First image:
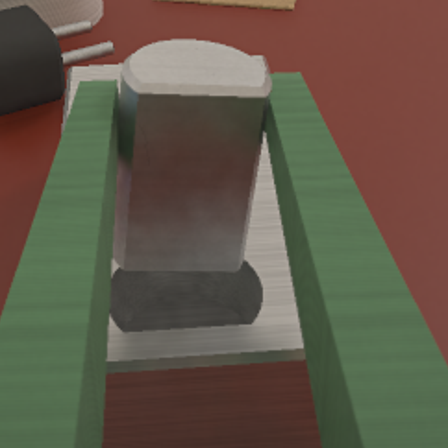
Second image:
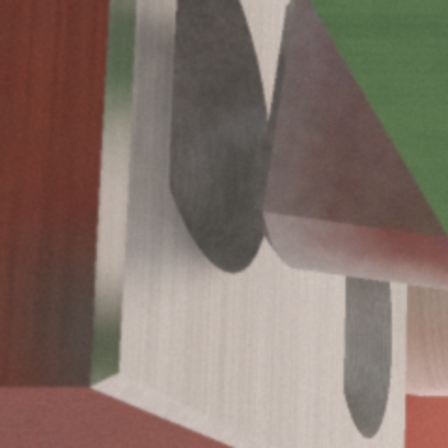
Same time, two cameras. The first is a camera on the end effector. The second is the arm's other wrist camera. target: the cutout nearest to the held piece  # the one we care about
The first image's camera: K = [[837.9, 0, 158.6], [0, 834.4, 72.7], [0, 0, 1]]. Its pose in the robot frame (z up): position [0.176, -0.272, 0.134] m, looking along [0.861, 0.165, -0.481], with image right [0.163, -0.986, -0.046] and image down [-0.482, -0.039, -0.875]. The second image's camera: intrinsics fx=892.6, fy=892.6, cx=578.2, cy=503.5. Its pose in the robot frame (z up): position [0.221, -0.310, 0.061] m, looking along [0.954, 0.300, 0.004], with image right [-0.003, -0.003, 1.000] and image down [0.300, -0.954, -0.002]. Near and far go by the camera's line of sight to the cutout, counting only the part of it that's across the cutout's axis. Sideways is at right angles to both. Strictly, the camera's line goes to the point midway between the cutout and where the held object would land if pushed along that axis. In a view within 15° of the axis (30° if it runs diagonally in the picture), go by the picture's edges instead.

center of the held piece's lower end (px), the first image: [176, 250]
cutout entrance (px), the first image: [184, 291]
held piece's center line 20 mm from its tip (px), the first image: [187, 156]
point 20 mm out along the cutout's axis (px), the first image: [180, 200]
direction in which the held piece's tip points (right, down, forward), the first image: [-0.08, 0.89, 0.45]
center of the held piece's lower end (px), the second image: [289, 136]
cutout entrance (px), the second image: [217, 111]
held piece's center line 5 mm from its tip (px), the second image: [342, 143]
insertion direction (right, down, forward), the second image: [-1.00, 0.00, 0.00]
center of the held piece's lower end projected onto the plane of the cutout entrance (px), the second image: [243, 136]
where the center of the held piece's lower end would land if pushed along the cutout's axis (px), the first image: [177, 269]
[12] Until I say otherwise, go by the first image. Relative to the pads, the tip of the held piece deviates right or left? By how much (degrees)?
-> 7° left
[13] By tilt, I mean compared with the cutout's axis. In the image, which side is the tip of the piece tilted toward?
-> Left
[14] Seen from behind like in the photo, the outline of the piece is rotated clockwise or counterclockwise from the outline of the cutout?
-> counterclockwise
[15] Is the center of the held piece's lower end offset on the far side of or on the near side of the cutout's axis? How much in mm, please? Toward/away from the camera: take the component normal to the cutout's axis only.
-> 5.9 mm to the far side
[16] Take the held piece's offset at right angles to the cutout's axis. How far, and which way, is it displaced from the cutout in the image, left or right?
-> 1.1 mm left
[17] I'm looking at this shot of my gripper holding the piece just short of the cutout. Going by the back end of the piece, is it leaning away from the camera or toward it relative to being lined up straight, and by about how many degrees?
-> Away from the camera, 2°
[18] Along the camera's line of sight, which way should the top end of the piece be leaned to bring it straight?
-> Toward the camera
